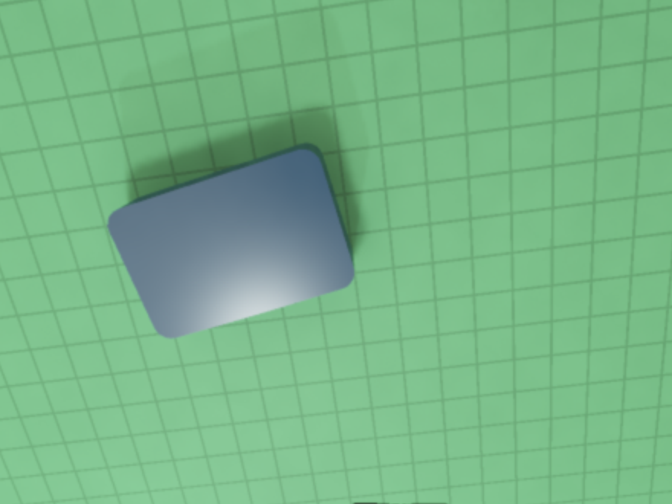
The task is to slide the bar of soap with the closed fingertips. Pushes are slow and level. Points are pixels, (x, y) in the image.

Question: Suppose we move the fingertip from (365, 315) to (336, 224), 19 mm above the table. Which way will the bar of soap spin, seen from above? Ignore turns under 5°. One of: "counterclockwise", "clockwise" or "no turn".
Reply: counterclockwise
